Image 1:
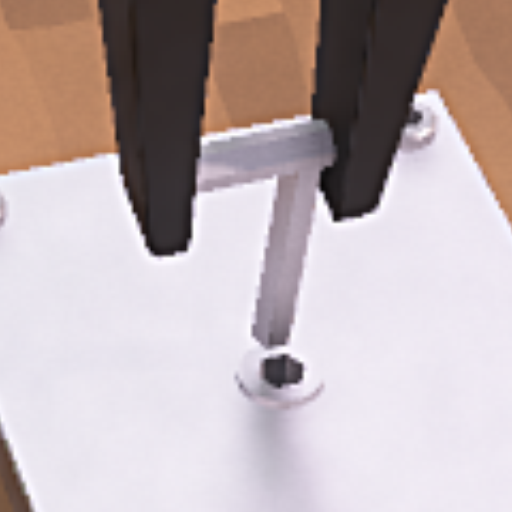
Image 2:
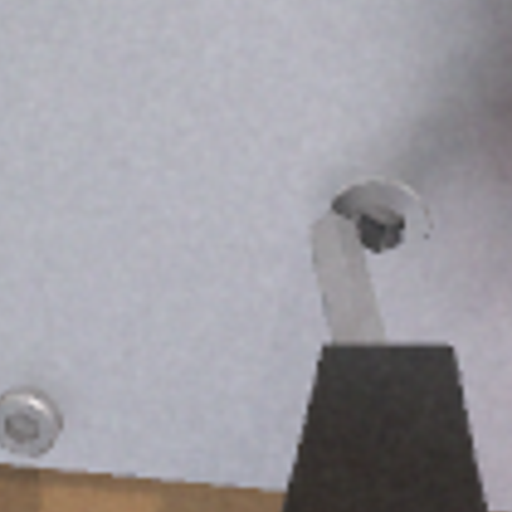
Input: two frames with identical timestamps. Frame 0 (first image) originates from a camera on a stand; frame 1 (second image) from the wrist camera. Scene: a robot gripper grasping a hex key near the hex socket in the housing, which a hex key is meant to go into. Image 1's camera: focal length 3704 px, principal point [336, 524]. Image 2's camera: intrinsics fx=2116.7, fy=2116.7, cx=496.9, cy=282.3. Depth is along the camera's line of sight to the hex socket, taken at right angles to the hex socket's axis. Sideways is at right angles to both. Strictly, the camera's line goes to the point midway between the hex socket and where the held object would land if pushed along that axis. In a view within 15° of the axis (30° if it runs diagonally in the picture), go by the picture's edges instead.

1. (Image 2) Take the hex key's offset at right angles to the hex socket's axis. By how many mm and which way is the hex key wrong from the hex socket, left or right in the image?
3.3 mm left
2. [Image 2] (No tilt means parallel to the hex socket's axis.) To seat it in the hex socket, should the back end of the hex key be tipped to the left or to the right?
left
